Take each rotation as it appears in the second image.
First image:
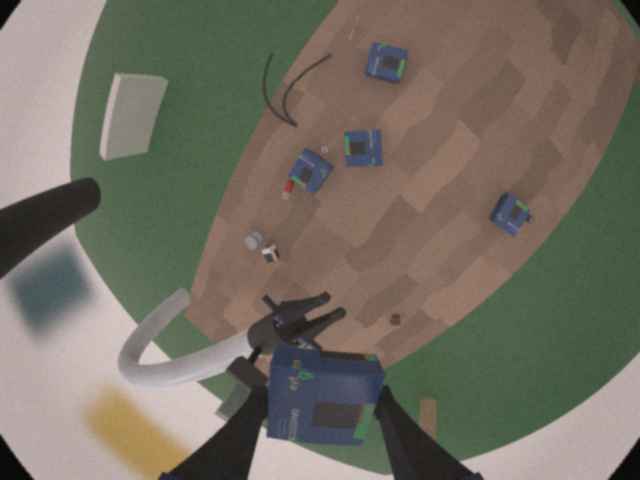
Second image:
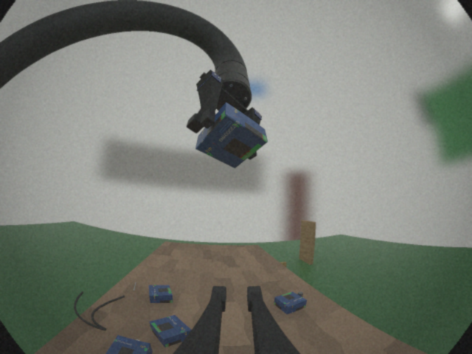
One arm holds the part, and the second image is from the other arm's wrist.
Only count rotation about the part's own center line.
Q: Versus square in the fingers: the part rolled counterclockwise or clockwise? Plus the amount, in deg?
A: 8° counterclockwise
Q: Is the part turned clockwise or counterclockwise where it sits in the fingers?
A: Counterclockwise
